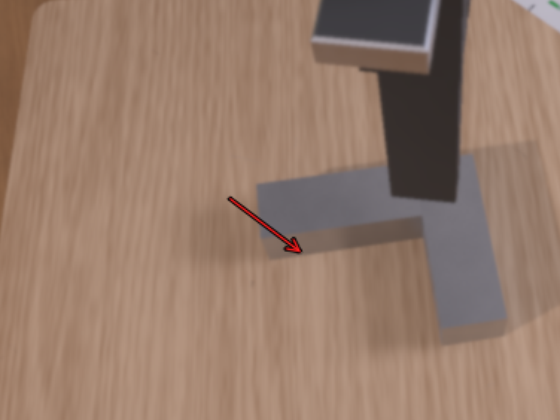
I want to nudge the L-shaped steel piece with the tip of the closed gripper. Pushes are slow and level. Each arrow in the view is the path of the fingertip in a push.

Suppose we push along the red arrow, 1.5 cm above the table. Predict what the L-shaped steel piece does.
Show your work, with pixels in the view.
The push goes from (230, 198) to (299, 251).
In the view, it goes mostly right.
The center of mass is at (402, 230). Projected to the push's height, it's at (402, 225).
The push's line passes below the center of mass.
Pushing right, below the center of mass, turns it counterclockwise.
Answer: It slides, and turns counterclockwise by about 15° (seen from above).
